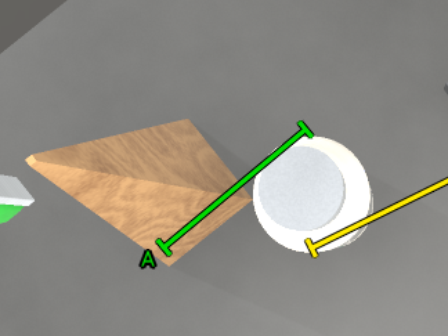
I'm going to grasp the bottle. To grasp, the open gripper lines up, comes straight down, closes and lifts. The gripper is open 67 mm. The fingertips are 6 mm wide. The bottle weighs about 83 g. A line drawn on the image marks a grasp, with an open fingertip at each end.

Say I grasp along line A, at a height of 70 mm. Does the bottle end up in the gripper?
No
